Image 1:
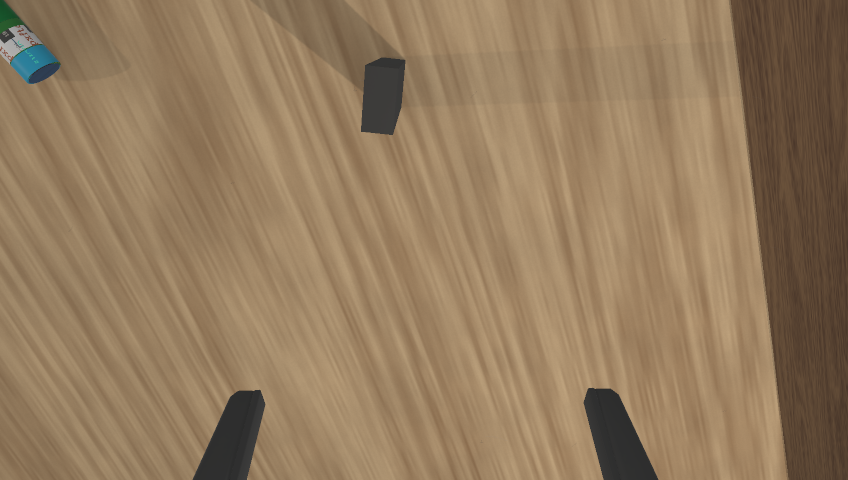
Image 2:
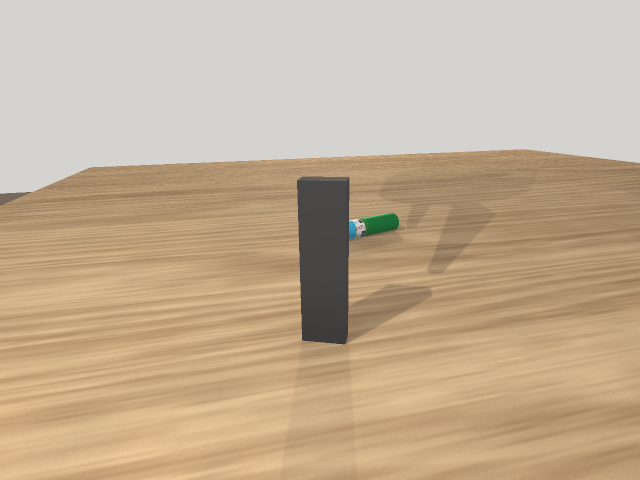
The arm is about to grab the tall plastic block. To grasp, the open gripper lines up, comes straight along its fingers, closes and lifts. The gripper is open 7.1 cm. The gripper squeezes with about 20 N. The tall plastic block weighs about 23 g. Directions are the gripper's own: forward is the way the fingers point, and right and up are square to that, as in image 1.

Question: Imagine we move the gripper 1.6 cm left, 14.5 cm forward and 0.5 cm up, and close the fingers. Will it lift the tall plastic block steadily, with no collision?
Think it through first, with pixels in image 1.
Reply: Open fingertips: (300, 88) and (469, 87)
Their height above the table: 6.1 cm
Way in: clear.
The fingers overlap it by 3.1 cm from their tips.
Width at the pads: 1.2 cm
Once gripped, the pads press on it head-on.
Weight: about 23 g
Center of mass: (386, 90)
The pads can hold that.
Answer: Yes.

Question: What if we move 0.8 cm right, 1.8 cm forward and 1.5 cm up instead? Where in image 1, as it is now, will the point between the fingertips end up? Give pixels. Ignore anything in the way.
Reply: (461, 288)

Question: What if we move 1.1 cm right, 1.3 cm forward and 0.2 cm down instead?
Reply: (468, 354)

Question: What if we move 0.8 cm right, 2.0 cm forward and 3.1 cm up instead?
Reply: (463, 226)

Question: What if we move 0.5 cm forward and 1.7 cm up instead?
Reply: (424, 326)

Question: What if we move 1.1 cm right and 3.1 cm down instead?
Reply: (466, 464)

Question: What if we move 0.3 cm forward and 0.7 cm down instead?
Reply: (424, 403)

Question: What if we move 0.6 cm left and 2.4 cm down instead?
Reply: (402, 450)

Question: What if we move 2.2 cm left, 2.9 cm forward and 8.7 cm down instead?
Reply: (364, 465)
